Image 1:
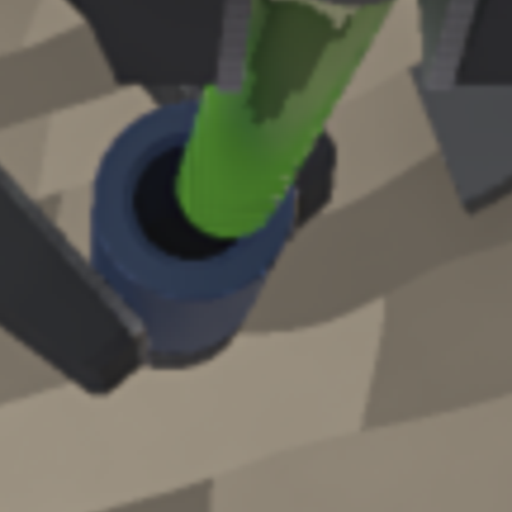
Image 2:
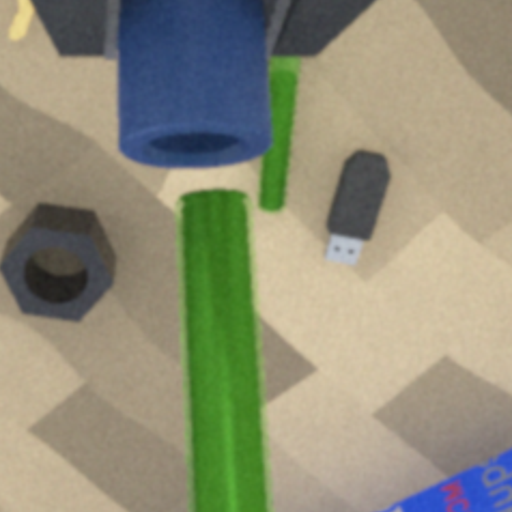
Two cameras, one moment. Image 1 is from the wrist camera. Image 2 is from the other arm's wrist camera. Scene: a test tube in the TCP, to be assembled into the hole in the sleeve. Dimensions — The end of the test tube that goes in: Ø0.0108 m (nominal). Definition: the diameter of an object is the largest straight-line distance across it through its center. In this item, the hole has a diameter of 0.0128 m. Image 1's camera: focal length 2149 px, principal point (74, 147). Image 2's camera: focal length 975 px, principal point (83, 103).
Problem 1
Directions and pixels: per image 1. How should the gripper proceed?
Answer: Shift the test tube 3.4 mm to the left. Then guide it straight in.
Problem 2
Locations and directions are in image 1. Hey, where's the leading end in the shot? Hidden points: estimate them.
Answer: (228, 187)
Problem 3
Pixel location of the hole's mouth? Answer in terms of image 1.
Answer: (193, 200)
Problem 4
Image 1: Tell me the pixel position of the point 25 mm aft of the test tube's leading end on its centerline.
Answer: (252, 133)
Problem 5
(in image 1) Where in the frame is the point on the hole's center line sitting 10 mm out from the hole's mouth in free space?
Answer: (198, 180)
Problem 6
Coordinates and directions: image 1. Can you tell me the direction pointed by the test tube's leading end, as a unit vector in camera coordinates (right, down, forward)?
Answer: [-0.02, 0.22, 0.98]
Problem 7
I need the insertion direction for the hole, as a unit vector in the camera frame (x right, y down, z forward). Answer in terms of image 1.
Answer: [0.00, 0.22, 0.98]
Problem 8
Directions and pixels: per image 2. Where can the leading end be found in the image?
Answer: (213, 196)
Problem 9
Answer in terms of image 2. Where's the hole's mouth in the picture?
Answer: (194, 149)
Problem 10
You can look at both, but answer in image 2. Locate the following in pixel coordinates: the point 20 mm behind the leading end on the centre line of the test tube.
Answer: (221, 341)
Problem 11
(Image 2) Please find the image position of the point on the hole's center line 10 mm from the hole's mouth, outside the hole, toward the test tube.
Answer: (197, 218)
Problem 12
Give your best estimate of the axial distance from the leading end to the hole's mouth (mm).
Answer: 6.4 mm
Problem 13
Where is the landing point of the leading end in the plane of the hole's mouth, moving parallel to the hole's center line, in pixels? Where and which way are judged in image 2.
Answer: (211, 153)
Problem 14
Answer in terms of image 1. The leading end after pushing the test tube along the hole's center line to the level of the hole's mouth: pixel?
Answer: (224, 200)
